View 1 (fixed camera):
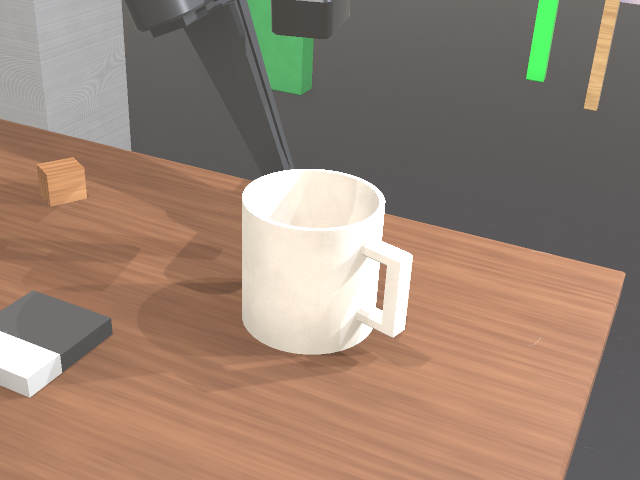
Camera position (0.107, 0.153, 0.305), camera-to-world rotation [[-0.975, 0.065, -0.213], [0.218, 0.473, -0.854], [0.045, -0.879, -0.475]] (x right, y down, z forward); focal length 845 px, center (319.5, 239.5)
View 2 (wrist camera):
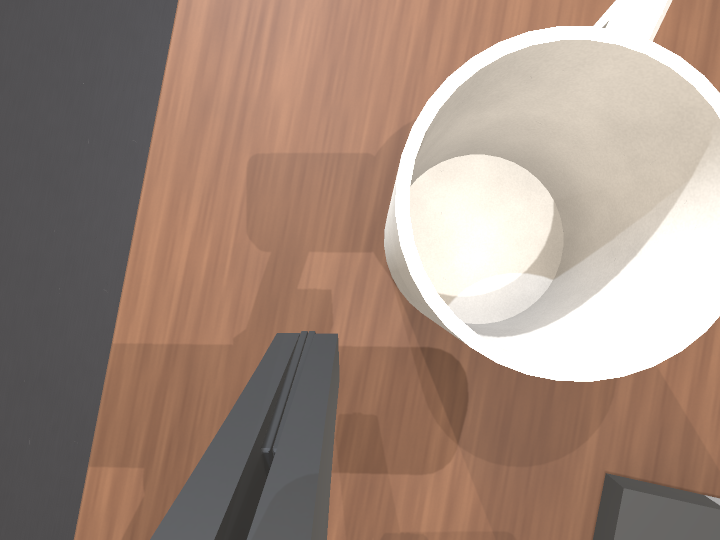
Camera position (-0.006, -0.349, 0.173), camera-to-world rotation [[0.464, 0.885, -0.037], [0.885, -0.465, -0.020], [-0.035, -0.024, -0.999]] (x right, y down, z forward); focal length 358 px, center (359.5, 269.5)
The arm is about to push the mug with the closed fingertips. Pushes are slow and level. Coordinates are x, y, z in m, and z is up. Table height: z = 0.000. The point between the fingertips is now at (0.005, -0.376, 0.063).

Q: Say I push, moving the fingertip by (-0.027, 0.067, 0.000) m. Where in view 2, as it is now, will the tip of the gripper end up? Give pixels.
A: (461, 172)

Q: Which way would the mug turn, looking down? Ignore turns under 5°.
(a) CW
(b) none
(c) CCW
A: a
